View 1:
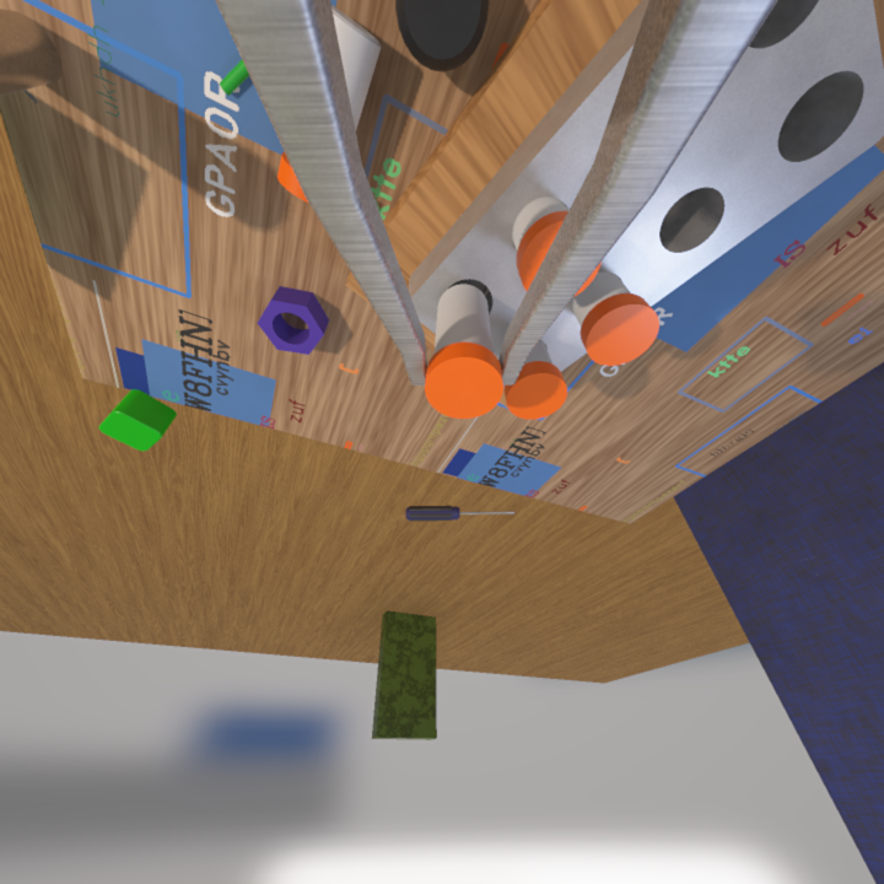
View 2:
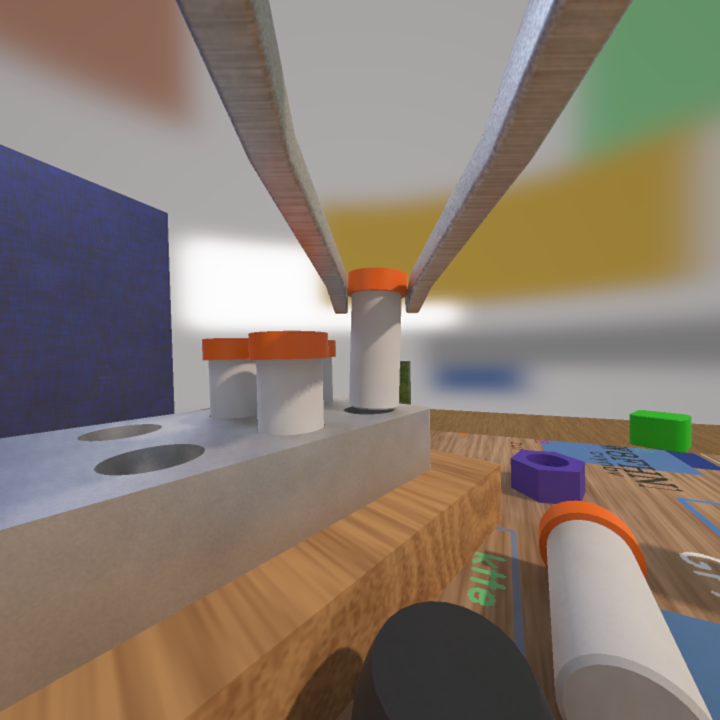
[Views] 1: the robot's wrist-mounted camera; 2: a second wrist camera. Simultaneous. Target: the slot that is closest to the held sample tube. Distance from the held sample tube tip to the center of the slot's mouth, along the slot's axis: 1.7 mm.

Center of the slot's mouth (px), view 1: (467, 304)
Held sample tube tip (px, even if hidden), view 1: (462, 308)
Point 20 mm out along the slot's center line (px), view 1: (469, 323)
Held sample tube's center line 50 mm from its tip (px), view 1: (463, 361)
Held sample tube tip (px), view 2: (373, 405)
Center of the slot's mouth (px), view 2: (369, 409)
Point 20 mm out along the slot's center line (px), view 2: (368, 372)
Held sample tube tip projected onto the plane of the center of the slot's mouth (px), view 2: (373, 408)
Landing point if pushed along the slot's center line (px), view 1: (462, 306)

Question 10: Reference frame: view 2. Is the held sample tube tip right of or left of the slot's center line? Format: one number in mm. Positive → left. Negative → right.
-2.5

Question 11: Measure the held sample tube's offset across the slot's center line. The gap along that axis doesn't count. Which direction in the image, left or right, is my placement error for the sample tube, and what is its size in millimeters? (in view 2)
Right, 2.5 mm

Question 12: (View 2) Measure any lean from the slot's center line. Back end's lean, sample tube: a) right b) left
a

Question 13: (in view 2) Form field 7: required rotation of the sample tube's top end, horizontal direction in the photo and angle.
Left, 3°

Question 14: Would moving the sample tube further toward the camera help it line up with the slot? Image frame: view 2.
Yes

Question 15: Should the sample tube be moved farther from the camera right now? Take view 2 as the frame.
No

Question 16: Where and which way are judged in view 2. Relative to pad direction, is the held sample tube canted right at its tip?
No

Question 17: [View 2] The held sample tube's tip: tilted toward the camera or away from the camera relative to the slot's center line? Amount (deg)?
0°

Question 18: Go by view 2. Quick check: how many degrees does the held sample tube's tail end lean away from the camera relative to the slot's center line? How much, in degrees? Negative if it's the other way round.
0
